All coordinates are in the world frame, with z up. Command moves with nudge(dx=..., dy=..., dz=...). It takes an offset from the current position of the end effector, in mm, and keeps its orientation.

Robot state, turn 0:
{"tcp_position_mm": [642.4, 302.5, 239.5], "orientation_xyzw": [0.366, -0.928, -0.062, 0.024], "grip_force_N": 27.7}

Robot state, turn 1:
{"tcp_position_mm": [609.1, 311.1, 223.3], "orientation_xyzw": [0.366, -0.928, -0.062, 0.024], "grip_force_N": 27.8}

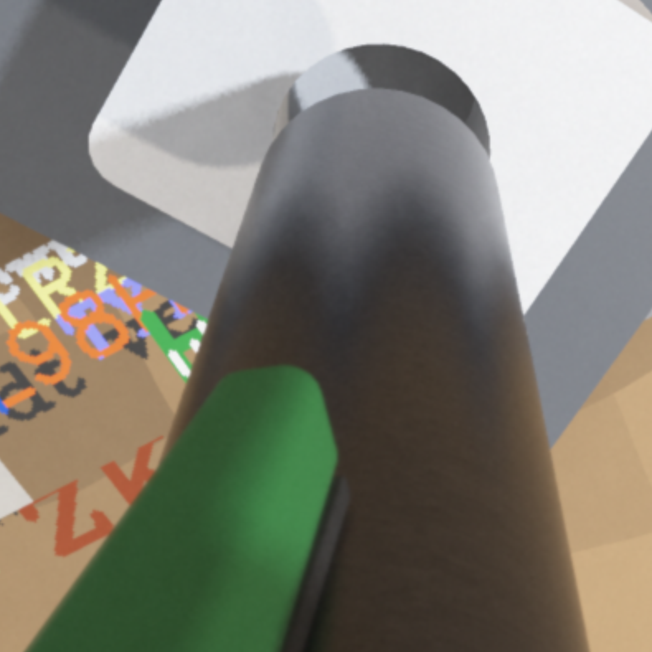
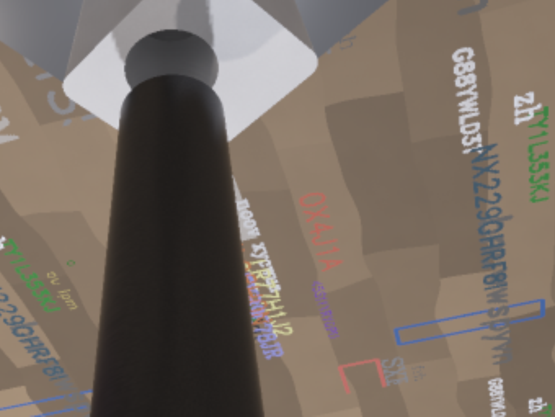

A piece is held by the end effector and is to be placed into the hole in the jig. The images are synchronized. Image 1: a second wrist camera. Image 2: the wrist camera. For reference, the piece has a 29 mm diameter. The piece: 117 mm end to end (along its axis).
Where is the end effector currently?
[609.1, 311.1, 223.3]
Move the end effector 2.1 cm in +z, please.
nudge(dx=0.0, dy=0.0, dz=21.0)
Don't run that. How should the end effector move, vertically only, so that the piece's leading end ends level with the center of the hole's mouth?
nudge(dx=0.0, dy=0.0, dz=-20.8)
